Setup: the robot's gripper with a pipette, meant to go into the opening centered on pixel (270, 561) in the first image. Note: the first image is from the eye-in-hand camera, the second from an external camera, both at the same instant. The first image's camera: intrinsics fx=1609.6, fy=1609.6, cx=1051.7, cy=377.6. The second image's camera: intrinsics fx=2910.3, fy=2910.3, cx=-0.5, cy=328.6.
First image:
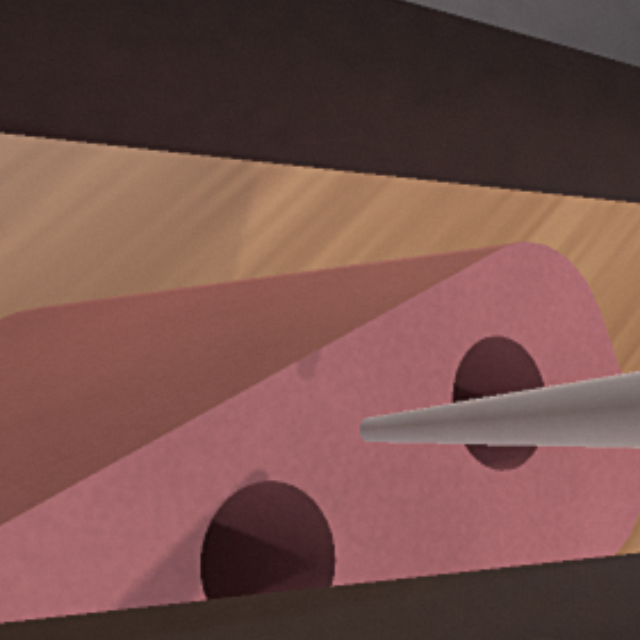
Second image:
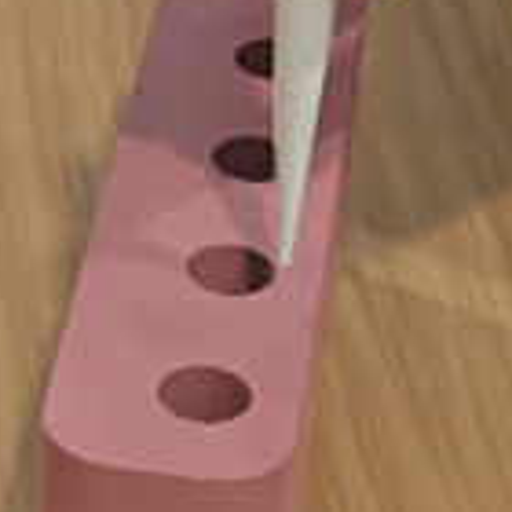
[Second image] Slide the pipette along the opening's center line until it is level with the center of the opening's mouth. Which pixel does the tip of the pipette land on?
(278, 305)

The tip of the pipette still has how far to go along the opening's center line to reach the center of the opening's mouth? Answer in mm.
7 mm

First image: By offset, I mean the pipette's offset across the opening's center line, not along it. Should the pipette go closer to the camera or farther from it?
Closer

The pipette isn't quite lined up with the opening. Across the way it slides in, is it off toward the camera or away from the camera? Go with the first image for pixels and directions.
away

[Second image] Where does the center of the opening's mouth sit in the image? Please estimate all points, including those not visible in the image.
(230, 269)

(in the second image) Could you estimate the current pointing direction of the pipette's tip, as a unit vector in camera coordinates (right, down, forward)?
[-0.01, 0.79, 0.61]

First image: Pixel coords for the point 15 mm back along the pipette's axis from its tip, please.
(533, 417)

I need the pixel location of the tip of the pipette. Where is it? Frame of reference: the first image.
(368, 429)

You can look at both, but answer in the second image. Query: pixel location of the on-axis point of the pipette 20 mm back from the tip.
(293, 134)

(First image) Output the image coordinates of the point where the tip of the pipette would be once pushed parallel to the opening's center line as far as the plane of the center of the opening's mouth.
(298, 435)

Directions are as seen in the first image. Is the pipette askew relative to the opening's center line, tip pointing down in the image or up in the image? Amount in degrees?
0°

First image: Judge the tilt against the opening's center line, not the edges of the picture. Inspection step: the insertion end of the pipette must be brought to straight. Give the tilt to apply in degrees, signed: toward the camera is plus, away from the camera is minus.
-2°

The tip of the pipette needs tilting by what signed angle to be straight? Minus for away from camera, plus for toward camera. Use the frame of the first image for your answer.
-2°

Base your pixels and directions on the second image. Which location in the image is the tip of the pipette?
(283, 261)
